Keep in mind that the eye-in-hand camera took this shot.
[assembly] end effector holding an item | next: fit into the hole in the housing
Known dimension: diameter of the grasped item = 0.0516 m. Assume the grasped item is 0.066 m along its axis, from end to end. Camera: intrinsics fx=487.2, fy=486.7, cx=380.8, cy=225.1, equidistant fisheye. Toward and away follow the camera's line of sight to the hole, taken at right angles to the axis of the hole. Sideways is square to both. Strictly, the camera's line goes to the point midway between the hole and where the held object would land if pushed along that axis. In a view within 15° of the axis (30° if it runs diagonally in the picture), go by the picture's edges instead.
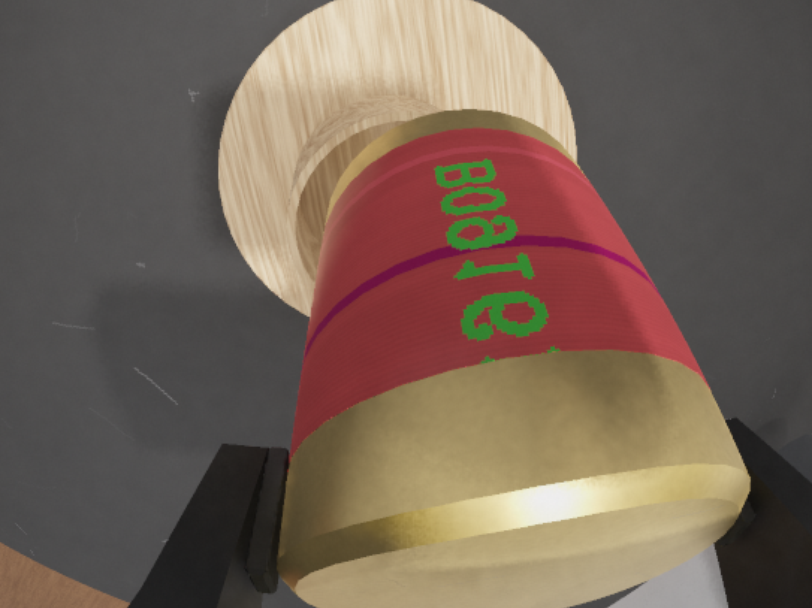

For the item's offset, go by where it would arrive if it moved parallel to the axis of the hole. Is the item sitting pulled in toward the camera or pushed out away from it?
Pulled in toward the camera, 4.6 mm.

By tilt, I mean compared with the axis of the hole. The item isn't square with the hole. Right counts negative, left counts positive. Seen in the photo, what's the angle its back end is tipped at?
12°

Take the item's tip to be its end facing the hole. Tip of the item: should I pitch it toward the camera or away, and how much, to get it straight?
Away, 8°

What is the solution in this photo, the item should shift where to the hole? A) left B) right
A

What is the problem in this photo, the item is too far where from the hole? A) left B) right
B
